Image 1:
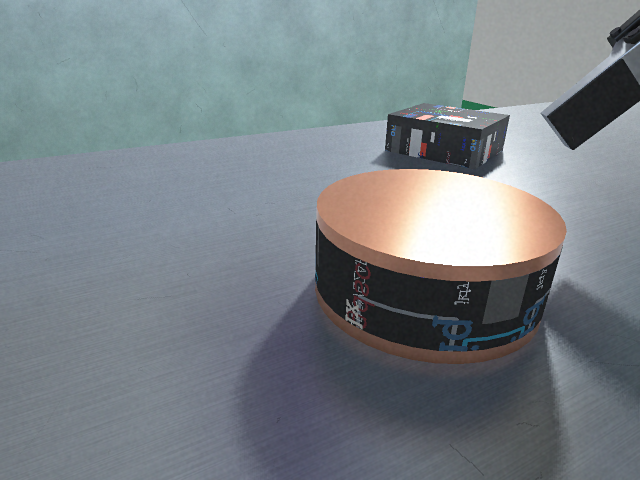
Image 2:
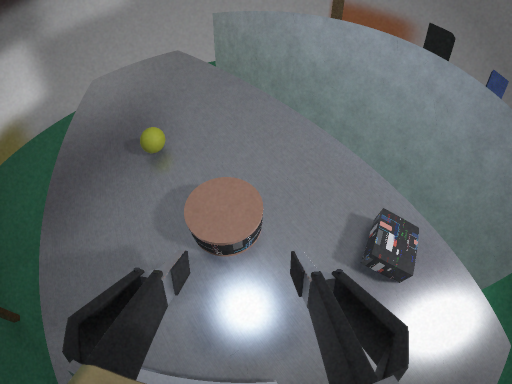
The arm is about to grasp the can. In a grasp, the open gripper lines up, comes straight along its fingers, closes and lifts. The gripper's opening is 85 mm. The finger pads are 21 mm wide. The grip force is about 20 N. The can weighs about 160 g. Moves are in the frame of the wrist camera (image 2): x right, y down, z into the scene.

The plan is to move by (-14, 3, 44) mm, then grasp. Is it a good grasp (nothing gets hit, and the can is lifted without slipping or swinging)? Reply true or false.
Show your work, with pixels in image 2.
Open fingertips: (189, 250) and (269, 251)
Their height above the table: 12 mm
Way in: clear.
The fingers overlap it by 12 mm from their tips.
They only catch its edge, so the first finger pushes it aside.
Answer: false
